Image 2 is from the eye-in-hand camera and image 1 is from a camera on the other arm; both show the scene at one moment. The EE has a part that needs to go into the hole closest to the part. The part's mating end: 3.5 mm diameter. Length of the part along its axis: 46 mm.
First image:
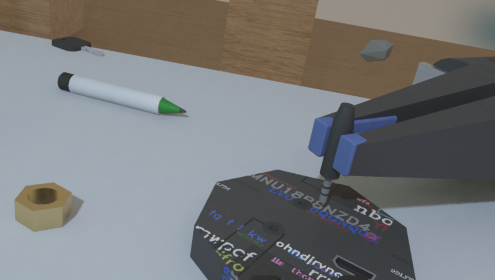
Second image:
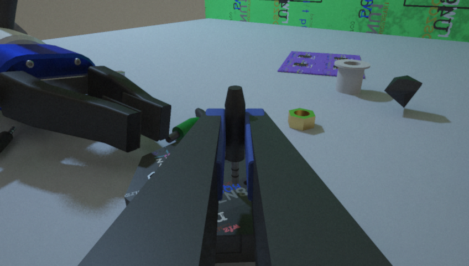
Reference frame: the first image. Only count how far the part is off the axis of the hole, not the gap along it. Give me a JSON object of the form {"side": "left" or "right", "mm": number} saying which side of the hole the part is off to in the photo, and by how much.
{"side": "right", "mm": 8.1}

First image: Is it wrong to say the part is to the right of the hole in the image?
No

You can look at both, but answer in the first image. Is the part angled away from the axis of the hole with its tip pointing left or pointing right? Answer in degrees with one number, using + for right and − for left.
0
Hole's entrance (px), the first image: (302, 203)
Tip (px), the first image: (322, 202)
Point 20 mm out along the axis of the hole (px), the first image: (312, 164)
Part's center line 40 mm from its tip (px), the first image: (344, 119)
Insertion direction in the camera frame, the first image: [-0.15, 0.89, 0.43]
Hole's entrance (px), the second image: (247, 182)
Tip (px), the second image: (235, 183)
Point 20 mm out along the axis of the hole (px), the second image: (248, 146)
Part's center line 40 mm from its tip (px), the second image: (235, 102)
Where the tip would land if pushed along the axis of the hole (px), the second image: (235, 189)
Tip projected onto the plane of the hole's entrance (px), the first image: (320, 209)
